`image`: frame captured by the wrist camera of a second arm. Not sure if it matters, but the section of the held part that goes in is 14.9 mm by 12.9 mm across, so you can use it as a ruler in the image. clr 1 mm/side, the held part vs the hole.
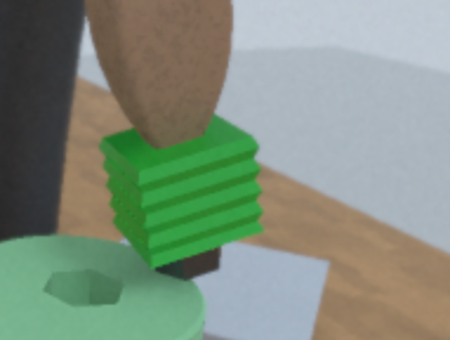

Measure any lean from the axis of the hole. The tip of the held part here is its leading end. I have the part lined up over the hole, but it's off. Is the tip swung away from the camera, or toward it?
Away from the camera.

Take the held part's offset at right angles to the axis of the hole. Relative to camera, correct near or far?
Near

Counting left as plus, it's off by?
-20.1 mm

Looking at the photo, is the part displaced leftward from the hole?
No

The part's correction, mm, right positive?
-20.1 mm

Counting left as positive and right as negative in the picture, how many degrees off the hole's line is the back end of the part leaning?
14°
